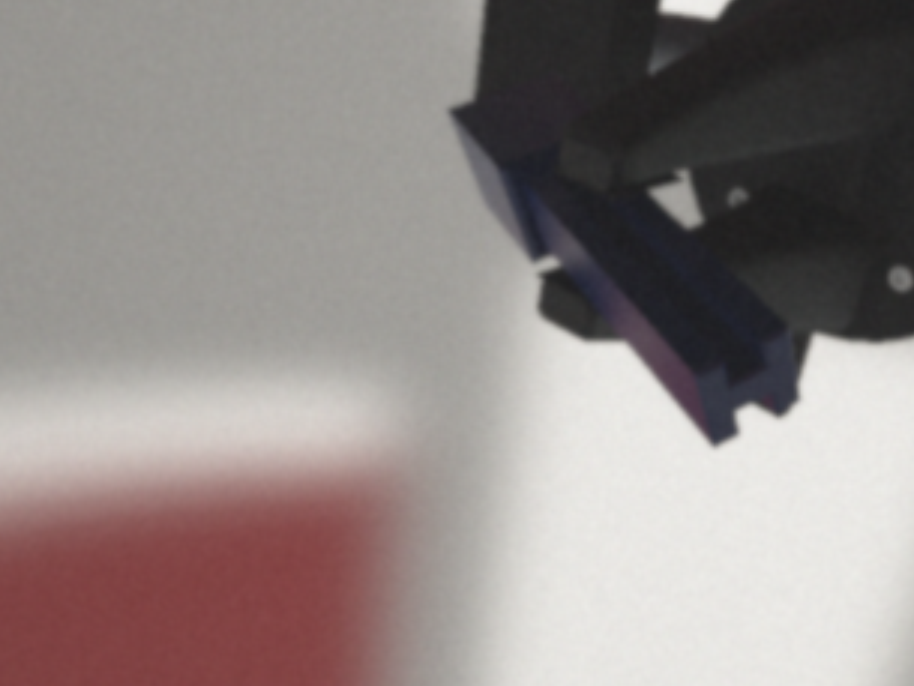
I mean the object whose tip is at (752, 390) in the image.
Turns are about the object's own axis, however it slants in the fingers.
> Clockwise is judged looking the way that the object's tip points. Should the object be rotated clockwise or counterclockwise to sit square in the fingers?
counterclockwise
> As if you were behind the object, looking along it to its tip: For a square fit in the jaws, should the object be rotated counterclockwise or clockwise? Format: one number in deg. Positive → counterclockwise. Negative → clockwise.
25
